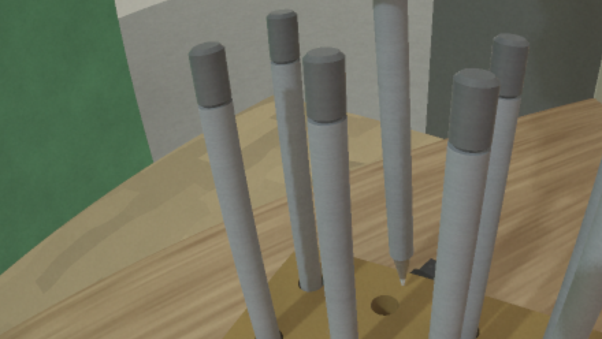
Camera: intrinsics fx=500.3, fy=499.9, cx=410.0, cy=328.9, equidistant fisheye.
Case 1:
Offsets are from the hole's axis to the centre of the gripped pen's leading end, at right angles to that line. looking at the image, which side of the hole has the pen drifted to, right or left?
right

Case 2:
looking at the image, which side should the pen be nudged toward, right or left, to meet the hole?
left

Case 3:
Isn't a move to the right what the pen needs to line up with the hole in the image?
No

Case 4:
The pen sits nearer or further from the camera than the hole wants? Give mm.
Further, 8.1 mm.

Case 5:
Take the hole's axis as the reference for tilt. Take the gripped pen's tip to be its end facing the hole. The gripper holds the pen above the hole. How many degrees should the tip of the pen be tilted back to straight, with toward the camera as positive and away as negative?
+4°

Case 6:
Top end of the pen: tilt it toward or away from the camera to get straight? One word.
away

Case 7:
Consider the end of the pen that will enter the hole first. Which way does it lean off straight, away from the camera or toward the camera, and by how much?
Away from the camera, 4°

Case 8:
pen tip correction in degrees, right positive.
-3

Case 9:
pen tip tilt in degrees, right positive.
3
